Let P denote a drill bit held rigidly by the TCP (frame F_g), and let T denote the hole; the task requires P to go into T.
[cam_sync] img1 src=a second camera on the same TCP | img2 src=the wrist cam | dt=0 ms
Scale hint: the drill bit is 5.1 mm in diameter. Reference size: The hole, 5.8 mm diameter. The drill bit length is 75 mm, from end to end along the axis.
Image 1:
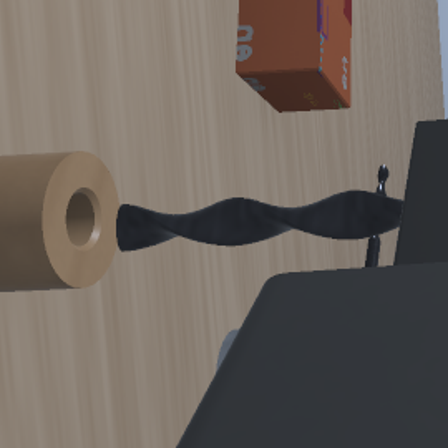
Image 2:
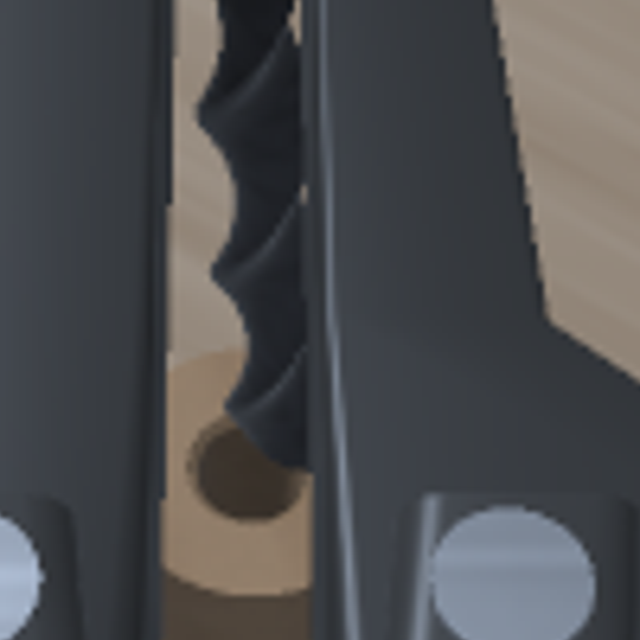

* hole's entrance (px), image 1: [84, 219]
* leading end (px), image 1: [122, 227]
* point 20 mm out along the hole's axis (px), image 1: [267, 209]
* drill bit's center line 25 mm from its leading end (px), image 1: [345, 215]
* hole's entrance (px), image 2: [252, 467]
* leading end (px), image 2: [276, 436]
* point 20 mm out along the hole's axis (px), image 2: [266, 243]
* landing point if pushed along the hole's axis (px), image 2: [273, 477]
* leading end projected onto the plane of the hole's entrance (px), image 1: [86, 229]
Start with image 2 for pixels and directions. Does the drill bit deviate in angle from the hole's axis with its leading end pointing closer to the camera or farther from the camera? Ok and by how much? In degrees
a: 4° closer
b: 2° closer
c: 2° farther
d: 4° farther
d
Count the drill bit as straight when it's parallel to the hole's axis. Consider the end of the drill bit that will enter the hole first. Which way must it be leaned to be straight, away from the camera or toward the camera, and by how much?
Toward the camera, 4°
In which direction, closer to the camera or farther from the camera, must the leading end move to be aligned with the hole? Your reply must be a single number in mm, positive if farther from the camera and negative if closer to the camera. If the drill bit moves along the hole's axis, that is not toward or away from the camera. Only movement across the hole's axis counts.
0.5
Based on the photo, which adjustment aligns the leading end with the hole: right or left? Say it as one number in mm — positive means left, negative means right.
1.1
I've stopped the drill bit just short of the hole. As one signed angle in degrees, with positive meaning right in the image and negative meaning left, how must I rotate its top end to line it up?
4°
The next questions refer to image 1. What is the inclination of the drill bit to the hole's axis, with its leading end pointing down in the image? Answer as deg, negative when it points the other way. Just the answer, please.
0
